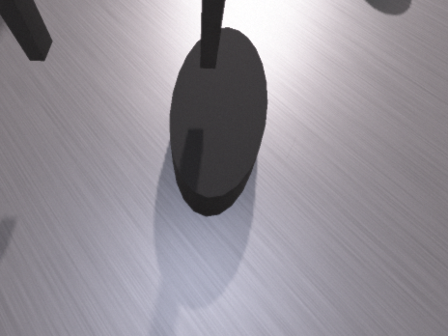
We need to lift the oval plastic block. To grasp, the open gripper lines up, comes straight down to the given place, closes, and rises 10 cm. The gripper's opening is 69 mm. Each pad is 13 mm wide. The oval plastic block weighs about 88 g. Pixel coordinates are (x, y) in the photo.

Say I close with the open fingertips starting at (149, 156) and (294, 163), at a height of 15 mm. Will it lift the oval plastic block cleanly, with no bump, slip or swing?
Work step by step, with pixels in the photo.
Way in: clear.
The fingers overlap it by 10 mm from their tips.
Width at the pads: 41 mm
Once gripped, the pads press on it about 10° from head-on.
Weight: about 88 g
Center of mass: (218, 112), 29 mm horizontally from the middle of where it's gripped
The pads can hold that.
Answer: Yes.
